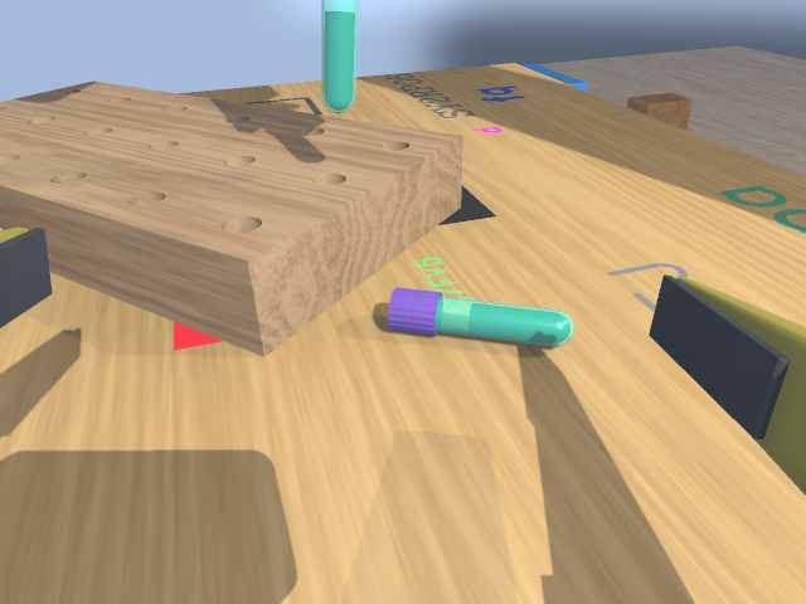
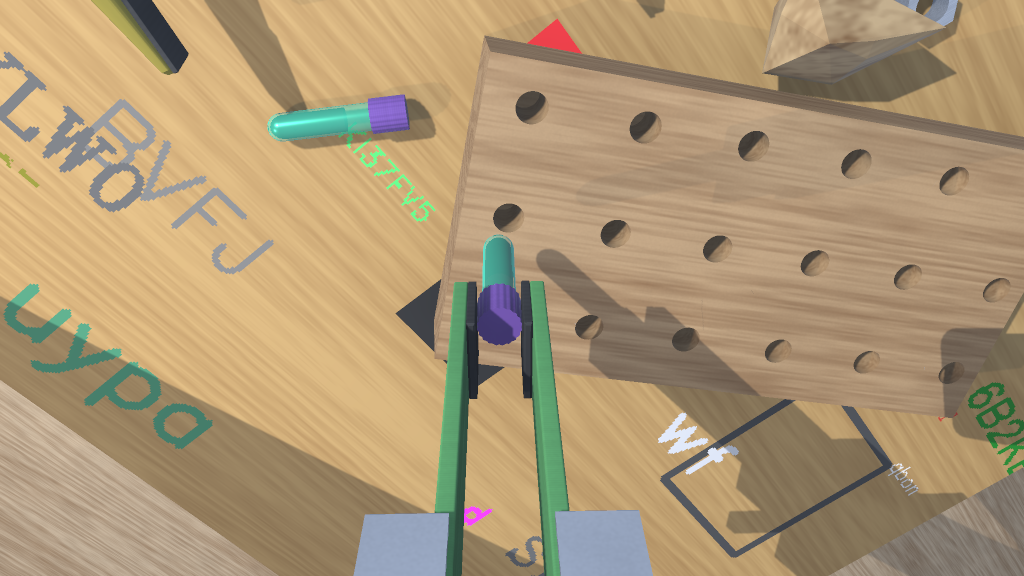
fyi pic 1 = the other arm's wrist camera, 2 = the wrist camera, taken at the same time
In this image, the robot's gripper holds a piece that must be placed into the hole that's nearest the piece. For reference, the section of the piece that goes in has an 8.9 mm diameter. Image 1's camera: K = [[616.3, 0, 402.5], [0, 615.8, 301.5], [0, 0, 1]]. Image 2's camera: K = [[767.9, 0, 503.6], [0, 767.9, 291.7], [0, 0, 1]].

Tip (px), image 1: [338, 112]
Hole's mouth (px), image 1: [329, 179]
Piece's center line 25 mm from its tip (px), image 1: [339, 11]
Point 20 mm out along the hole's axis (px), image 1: [322, 109]
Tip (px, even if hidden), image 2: [498, 242]
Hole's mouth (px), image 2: [508, 218]
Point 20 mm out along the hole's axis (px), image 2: [515, 244]
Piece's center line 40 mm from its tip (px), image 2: [499, 317]
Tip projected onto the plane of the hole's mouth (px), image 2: [493, 217]
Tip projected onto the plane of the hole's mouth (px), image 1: [343, 181]
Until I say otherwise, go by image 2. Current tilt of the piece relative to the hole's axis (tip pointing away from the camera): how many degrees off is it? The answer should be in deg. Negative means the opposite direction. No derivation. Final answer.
-2
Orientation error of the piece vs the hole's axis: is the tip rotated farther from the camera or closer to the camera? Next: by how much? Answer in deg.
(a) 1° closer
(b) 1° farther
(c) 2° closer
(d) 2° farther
c
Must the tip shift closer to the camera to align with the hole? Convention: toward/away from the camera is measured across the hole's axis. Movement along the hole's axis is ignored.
No
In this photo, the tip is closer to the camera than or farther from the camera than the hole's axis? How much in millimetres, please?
Closer, 1 mm
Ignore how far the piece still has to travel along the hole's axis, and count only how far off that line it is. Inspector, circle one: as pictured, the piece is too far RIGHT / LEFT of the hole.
Left
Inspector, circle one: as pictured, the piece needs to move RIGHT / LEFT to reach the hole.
Right
